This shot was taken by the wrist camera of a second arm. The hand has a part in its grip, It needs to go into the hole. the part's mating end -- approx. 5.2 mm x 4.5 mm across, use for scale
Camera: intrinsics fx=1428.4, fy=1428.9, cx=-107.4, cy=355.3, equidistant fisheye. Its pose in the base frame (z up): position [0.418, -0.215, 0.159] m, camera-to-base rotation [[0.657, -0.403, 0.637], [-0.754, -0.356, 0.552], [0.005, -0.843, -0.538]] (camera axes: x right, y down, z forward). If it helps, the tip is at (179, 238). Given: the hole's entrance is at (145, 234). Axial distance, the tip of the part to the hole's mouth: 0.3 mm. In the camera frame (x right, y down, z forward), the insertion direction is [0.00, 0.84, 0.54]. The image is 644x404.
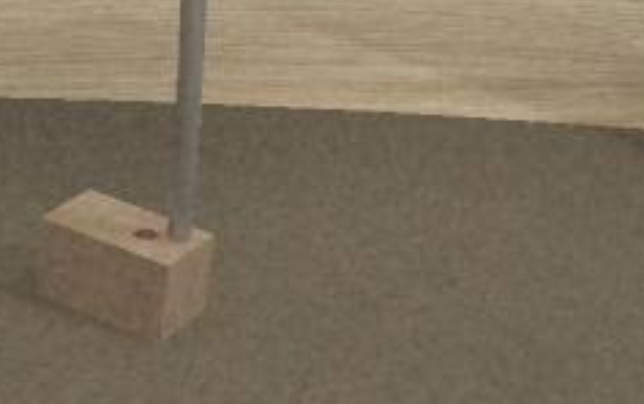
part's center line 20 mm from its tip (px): (185, 155)
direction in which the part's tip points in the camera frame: [0.04, 0.82, 0.58]
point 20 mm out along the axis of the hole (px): (153, 149)
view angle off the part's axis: 60°
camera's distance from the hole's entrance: 30.7 cm
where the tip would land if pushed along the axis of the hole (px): (179, 239)
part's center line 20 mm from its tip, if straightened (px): (189, 153)
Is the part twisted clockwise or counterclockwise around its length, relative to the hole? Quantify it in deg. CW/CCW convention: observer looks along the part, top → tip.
Hard to tell from this view: probably between 41° clockwise and 11° counterclockwise. I'd look again from closer, or from another side.
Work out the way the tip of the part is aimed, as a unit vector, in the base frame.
[0.07, -0.01, -1.00]
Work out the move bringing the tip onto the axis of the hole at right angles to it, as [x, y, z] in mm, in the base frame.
[-2.8, 6.8, 0.0]
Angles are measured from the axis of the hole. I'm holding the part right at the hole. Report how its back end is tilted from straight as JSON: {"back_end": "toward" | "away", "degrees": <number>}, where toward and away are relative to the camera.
{"back_end": "toward", "degrees": 3}
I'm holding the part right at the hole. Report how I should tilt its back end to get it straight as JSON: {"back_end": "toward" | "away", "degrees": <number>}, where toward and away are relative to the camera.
{"back_end": "away", "degrees": 3}
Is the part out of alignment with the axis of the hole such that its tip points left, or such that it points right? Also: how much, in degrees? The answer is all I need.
2° right
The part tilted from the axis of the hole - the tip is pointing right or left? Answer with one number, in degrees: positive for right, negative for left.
2
